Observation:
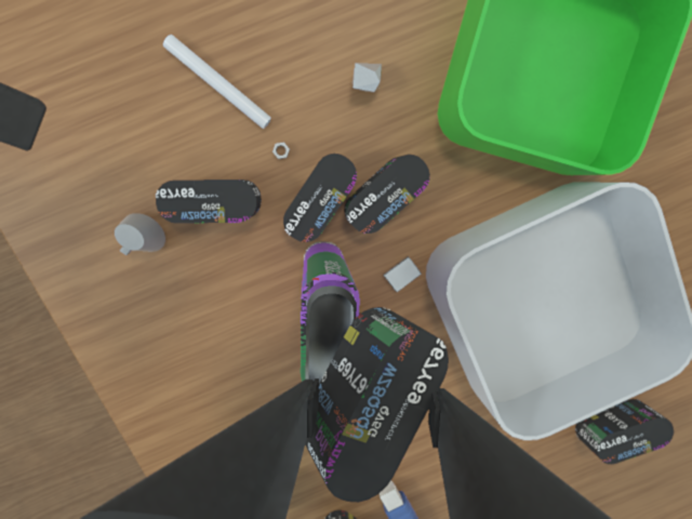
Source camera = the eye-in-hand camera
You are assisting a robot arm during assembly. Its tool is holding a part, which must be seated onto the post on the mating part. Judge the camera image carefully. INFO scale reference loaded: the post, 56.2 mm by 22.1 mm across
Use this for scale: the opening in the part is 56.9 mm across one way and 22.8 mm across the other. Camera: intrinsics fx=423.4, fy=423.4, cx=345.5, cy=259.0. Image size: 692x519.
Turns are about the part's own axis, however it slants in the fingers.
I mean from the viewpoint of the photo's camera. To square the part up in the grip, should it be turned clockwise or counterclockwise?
Counterclockwise
